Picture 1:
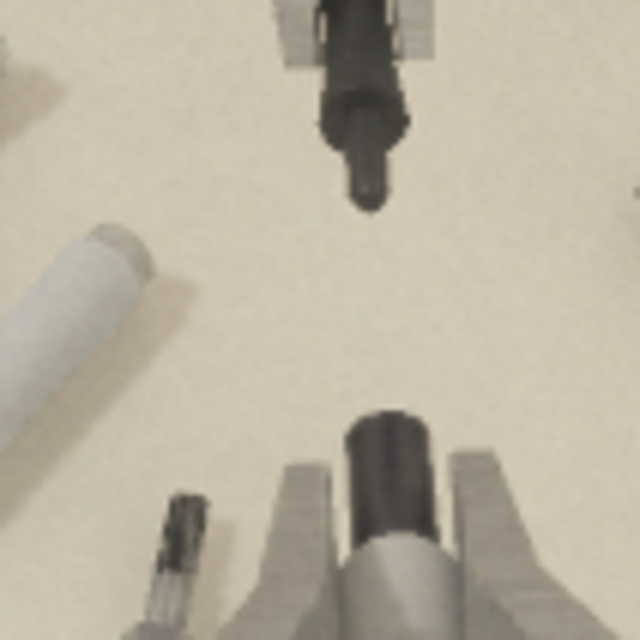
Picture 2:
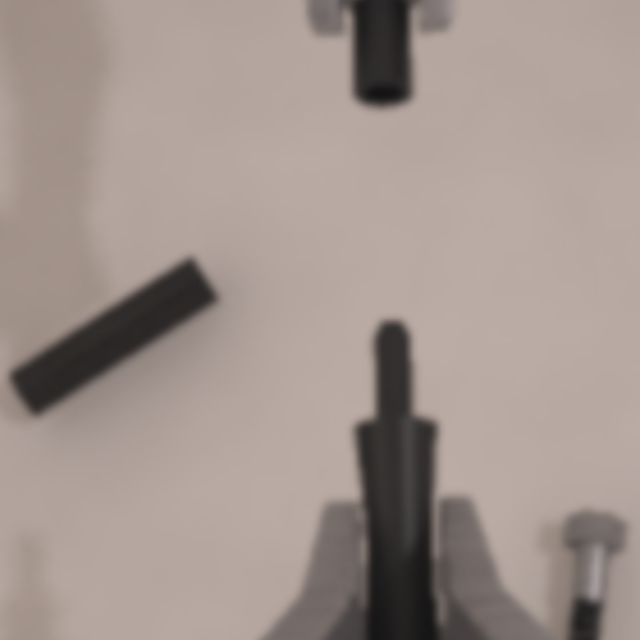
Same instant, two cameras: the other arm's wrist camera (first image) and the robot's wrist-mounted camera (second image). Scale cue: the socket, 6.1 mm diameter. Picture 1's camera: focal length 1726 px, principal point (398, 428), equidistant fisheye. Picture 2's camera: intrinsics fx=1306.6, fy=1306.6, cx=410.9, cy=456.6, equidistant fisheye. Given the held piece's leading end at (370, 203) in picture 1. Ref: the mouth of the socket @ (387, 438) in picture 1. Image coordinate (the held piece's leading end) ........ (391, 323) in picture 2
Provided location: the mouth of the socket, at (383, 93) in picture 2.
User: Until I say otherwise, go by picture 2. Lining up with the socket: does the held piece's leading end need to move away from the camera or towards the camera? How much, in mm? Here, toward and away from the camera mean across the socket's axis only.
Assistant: 0.0 mm

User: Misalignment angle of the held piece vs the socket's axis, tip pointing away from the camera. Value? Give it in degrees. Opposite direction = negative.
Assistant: 0.0

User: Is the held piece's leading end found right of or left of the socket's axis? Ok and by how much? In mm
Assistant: 0.0 mm

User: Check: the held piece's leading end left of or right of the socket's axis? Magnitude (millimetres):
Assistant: 0.0 mm
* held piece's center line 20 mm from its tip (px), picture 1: (362, 97)
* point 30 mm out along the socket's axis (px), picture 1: (372, 240)
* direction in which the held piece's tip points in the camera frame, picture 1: [0.06, 0.77, -0.63]
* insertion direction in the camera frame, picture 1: [0.06, 0.77, -0.63]
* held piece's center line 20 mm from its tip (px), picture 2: (397, 463)
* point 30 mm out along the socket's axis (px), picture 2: (390, 279)
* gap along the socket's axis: 36.5 mm
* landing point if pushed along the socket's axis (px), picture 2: (383, 93)
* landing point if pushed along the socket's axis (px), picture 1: (387, 438)
